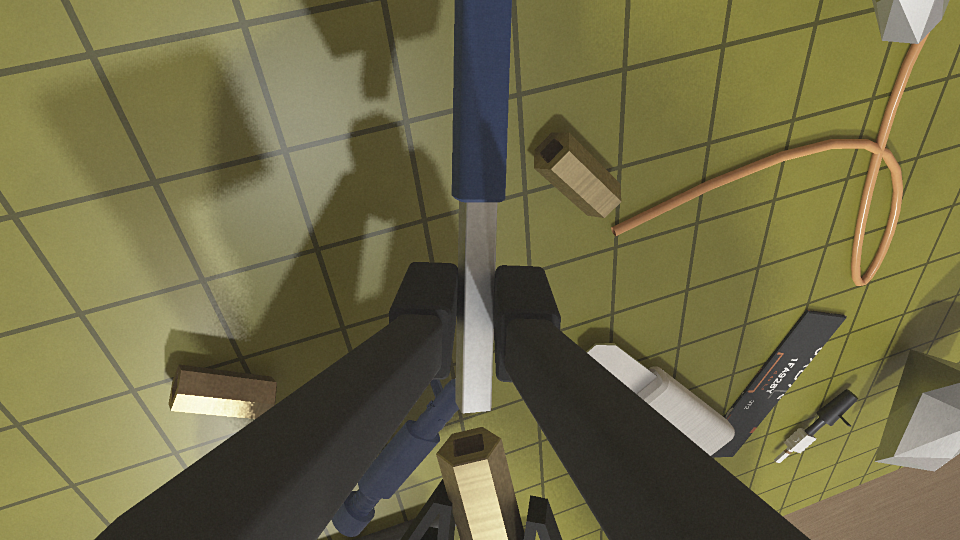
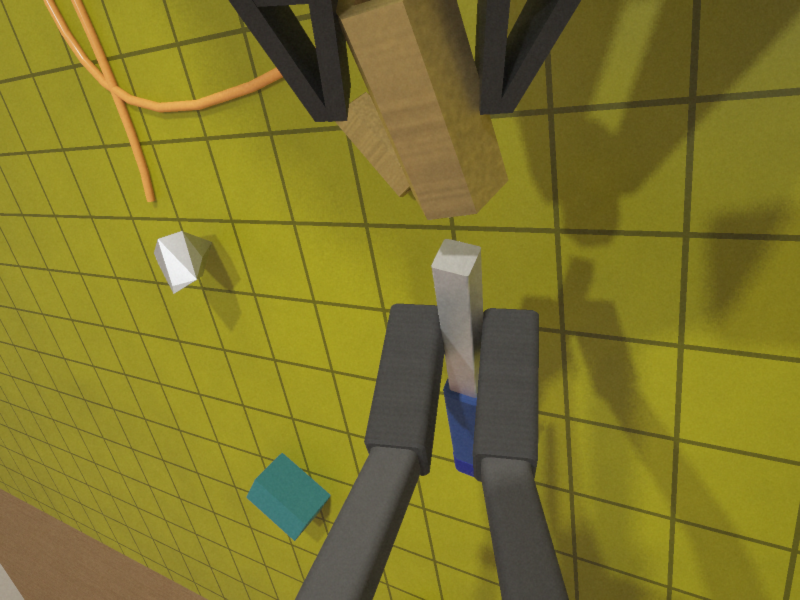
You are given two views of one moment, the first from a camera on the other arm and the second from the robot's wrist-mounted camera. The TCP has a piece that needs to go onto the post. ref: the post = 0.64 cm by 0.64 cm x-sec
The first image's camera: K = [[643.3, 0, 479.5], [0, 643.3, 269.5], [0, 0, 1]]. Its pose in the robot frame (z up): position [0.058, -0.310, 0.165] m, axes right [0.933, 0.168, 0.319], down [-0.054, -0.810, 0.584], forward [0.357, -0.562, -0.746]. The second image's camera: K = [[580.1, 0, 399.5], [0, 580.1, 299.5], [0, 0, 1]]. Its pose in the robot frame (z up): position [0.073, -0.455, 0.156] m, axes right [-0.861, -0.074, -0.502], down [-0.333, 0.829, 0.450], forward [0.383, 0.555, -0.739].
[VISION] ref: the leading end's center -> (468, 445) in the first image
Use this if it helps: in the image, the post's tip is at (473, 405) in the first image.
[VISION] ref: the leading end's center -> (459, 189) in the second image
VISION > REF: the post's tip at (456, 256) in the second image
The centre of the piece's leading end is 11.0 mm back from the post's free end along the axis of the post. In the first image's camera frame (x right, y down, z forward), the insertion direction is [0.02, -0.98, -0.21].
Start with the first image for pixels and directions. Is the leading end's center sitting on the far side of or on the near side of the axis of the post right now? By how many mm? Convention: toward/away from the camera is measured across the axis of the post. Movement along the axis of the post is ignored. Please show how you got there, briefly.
The first image: leading end at (468, 445), post at (473, 405)
The second image: leading end at (459, 189), post at (456, 256)
Let g be the gap along the axis, d the offset away from the first image's camera, and s the offset to the right in the first image
s ≈ -0.8 mm
In the first image it looks 8.5 mm out along the axis: 0.91 g - 0.41 d = 8.5
In the second image it looks 9.9 mm out along the axis: 0.64 g + 0.76 d + 0.13 s = 9.9
Solving: g = 11.1 mm, d = 3.8 mm
=> 3.8 mm to the far side
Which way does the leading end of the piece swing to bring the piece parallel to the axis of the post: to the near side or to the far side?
far side
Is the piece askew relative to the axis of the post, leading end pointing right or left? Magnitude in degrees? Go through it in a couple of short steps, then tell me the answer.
Leading end at (468, 445)
20 mm back along its center line: (487, 518)
If it were straight, that would be at (466, 526)
The difference has a component of 21.2 px right
At about 4.39 px/mm, that's 21.2 / 4.39 = 4.8 mm
Its rear end leans asin(4.8 / 20) = 14° that way, so its leading end points left
=> 14° left
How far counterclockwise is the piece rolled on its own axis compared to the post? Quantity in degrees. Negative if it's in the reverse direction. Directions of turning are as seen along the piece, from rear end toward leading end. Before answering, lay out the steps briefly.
Across its leading end, its midline runs from (437, 452) to (499, 437)
Matched to the post, that would run from (438, 455) to (497, 434)
So it's rolled about 12° counterclockwise
=> +12
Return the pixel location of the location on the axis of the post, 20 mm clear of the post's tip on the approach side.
(470, 491)
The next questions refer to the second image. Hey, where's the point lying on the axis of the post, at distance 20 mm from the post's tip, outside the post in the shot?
(447, 160)
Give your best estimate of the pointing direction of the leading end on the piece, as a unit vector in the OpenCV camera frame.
[0.35, 0.65, 0.67]
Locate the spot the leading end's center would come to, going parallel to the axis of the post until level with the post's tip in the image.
(463, 238)
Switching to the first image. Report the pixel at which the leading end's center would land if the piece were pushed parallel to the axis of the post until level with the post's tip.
(469, 398)
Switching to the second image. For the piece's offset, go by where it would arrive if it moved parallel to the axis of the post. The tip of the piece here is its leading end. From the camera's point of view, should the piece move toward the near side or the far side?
Toward the near side.
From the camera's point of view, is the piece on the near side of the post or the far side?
The far side.
